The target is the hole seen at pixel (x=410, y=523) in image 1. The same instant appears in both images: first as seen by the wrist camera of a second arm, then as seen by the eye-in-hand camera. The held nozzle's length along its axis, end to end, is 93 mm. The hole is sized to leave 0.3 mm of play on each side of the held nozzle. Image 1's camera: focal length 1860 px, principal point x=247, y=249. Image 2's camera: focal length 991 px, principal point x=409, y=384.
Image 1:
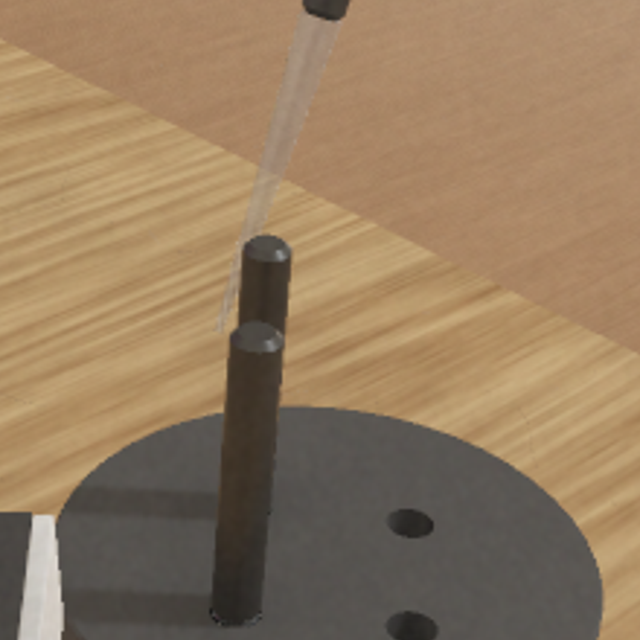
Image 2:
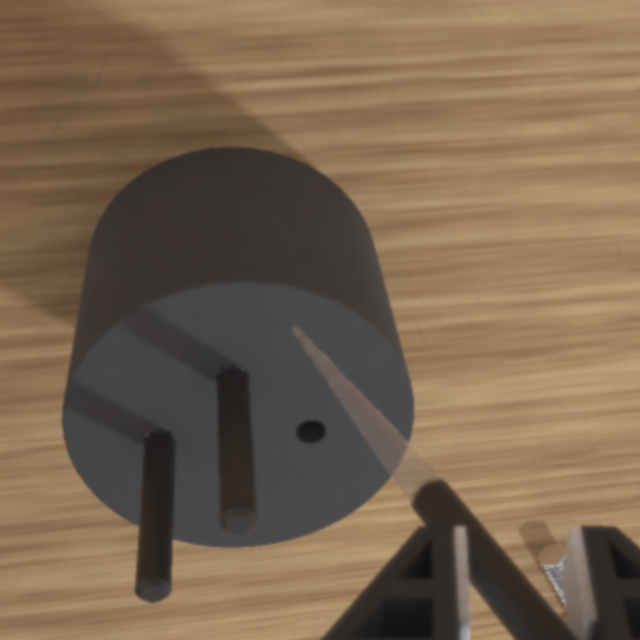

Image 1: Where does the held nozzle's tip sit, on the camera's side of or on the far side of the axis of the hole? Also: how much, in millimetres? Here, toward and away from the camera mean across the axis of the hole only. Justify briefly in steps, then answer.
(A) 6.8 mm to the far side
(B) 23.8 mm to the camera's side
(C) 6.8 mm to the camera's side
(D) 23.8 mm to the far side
Image 1: tip at x=217, y=331, hole at x=410, y=523
Image 2: tip at x=294, y=328, hole at x=311, y=431
Let g be the gap along the axis, d the offset away from image 1's camera, and s the offset to the right in image 1
s ≈ -30.7 mm
In image 1 it looks 24.4 mm out along the axis: 0.81 g + 0.58 d + 0.04 s = 24.4
In image 2 it looks -19.7 mm out along the axis: 0.66 g - 0.47 d + 0.59 s = -19.7
Solving: g = 14.6 mm, d = 23.8 mm
Answer: D

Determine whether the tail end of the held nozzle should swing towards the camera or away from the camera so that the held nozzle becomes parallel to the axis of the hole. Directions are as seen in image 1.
Towards

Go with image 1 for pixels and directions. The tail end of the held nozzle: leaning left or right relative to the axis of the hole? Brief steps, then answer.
Tip at x=217, y=331
50 mm back along its center line: x=321, y=16
If it were straight, that would be at x=238, y=21
The difference has a component of 78.7 px right
At about 7.03 px/mm, that's 78.7 / 7.03 = 11.2 mm
Its tail end leans asin(11.2 / 50) = 13° that way, so its tip points left
Answer: Right

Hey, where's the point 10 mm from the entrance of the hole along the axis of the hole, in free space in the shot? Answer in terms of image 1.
x=417, y=465

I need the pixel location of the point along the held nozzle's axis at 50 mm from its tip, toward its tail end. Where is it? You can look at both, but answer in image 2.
x=428, y=493

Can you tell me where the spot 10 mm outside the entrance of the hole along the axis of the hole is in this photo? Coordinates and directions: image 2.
x=314, y=462

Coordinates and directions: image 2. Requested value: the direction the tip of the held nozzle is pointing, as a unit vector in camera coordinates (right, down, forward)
[-0.49, -0.55, 0.68]

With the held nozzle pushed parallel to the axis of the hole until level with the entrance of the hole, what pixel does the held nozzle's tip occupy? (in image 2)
x=289, y=286

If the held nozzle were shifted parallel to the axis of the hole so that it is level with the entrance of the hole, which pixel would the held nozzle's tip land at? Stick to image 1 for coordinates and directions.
x=212, y=412

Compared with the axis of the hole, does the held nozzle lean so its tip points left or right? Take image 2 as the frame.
Left
